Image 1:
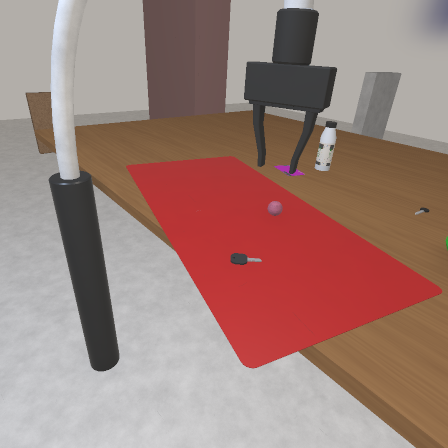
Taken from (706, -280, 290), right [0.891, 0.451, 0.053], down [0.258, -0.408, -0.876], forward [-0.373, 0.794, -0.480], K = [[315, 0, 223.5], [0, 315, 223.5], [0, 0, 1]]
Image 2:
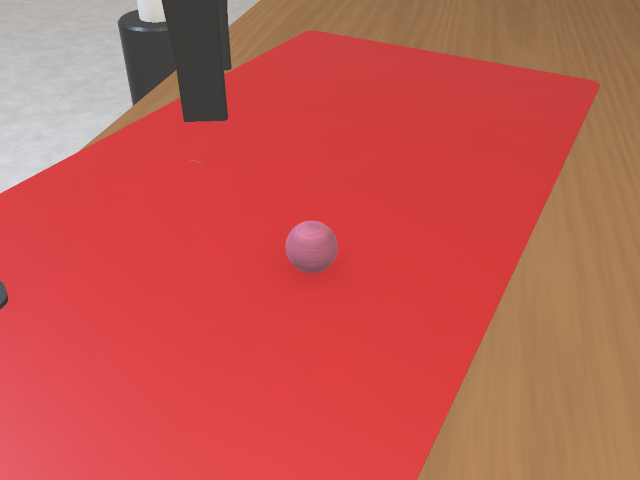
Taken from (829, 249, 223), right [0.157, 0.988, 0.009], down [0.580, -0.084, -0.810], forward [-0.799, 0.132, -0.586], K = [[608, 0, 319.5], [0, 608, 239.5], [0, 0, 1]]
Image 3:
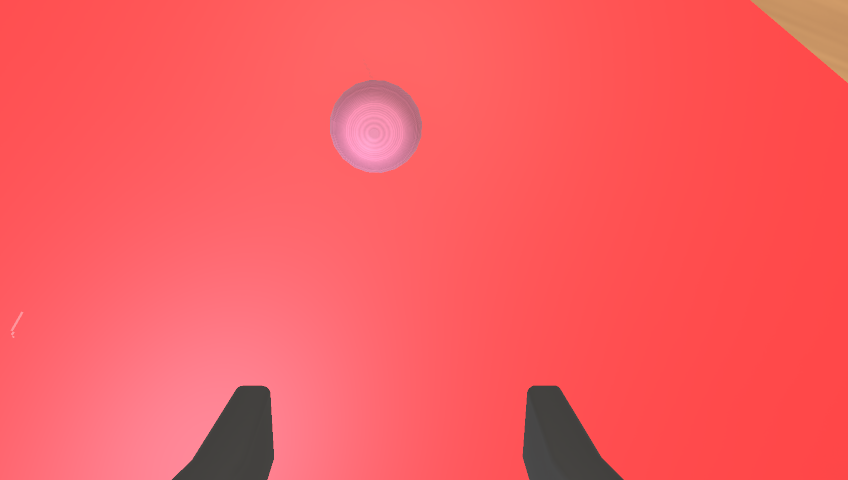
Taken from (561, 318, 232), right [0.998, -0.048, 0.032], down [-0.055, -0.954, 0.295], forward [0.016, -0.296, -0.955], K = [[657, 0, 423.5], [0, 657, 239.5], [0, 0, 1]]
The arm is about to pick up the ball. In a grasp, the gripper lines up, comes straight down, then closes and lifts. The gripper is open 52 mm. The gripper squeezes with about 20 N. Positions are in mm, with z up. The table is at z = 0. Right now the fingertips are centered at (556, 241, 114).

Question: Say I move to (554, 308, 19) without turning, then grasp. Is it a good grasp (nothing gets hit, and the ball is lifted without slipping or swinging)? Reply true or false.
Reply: false
